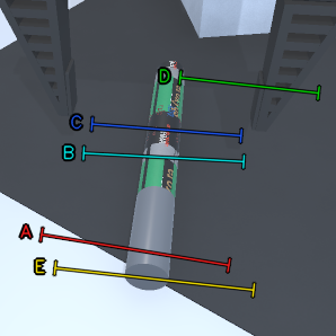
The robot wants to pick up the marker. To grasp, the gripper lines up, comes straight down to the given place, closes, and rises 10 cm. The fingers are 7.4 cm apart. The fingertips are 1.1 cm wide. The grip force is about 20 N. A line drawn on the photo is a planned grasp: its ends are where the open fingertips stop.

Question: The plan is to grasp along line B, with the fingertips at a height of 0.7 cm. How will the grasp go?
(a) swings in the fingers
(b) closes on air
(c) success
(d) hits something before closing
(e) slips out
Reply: c
